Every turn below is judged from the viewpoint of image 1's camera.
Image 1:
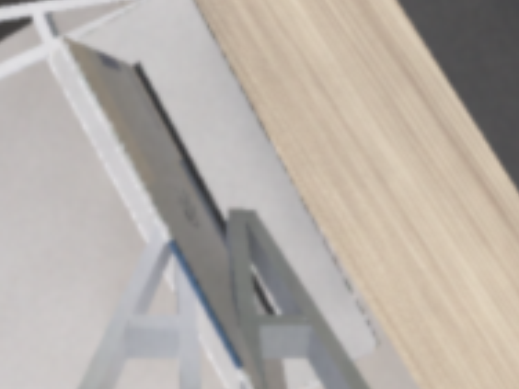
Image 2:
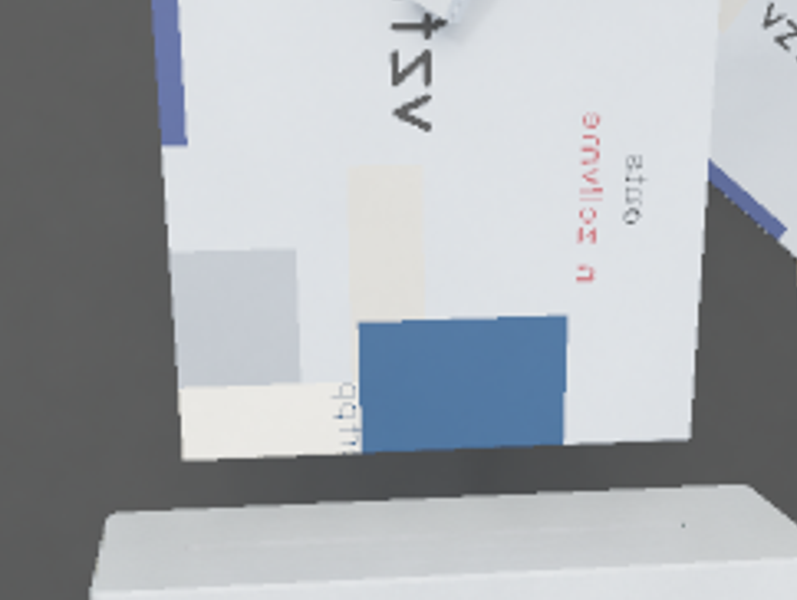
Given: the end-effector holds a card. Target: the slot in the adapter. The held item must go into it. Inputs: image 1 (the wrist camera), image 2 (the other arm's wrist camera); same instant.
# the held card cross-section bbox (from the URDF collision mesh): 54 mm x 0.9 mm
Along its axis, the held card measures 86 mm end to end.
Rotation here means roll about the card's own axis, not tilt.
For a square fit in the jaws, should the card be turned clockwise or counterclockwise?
clockwise
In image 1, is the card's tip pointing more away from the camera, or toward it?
away
